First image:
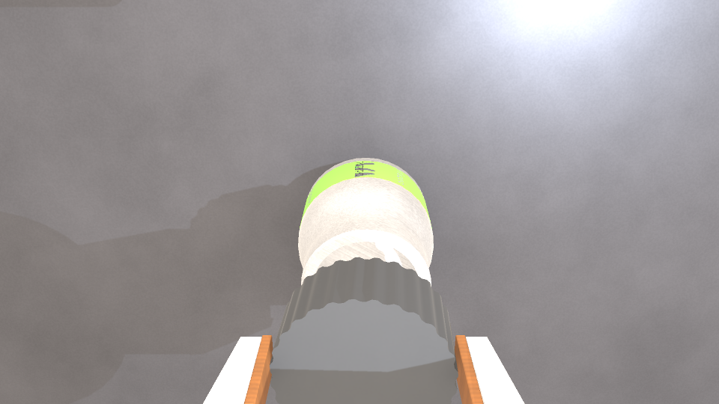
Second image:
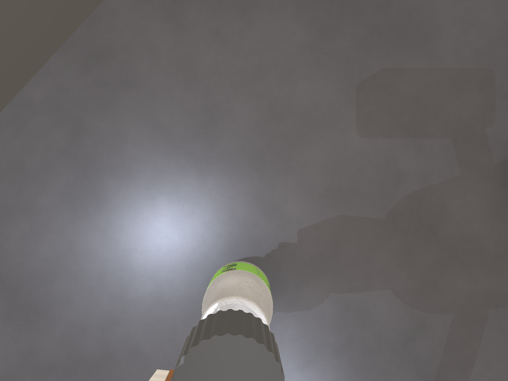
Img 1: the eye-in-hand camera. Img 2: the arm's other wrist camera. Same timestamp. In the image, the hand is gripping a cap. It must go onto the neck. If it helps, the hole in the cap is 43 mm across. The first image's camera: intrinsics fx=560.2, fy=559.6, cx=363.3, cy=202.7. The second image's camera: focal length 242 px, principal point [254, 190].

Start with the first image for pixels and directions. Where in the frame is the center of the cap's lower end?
[366, 330]
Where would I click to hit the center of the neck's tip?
[366, 289]
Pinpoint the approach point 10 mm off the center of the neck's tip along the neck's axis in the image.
[366, 307]
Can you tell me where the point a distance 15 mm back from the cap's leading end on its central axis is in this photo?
[363, 365]
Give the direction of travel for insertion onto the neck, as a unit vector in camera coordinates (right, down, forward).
[0.00, -0.39, 0.92]
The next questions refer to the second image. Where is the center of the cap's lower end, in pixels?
[230, 357]
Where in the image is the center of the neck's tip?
[234, 333]
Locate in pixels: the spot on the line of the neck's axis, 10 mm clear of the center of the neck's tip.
[232, 344]
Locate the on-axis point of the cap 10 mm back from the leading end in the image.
[229, 372]
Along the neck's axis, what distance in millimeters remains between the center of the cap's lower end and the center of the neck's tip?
20.9 mm
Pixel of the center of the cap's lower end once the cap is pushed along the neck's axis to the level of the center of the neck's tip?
[234, 332]
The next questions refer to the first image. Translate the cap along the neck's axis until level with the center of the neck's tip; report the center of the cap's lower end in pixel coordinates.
[366, 290]
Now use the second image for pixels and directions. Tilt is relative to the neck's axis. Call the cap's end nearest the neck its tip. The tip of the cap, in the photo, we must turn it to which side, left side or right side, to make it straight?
right
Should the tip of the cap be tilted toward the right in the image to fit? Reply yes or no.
yes
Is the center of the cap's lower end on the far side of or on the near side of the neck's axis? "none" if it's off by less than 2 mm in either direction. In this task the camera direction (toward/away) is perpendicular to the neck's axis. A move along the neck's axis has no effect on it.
none
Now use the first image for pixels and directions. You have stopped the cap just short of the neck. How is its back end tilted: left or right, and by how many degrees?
Left, 3°
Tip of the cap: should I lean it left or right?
Left.
